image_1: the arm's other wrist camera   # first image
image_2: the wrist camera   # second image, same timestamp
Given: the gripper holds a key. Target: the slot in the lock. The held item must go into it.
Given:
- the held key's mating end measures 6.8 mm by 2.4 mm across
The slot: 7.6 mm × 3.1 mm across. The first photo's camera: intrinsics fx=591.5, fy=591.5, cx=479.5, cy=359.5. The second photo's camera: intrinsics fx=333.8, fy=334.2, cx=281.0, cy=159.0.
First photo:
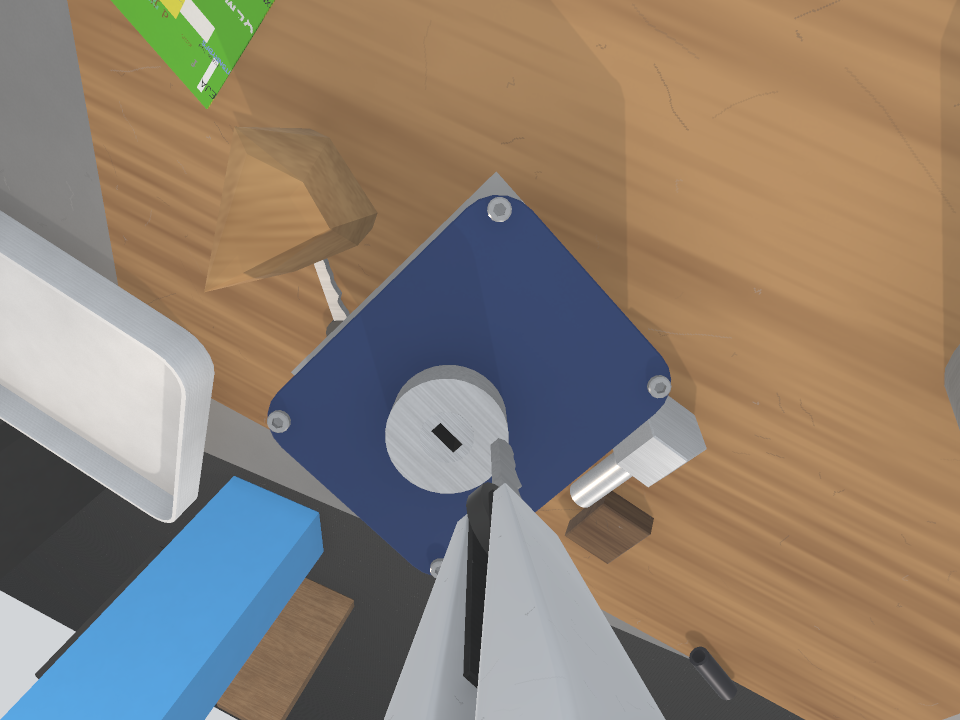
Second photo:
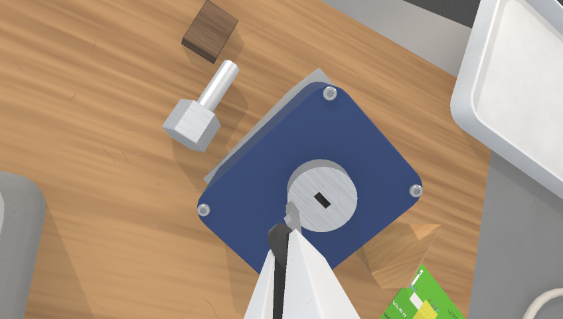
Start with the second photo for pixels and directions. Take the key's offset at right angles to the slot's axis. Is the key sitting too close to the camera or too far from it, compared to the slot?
Too close

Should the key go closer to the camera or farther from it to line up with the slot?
Farther

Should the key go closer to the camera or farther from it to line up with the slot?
Farther

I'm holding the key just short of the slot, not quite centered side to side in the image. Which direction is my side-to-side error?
Leftward.
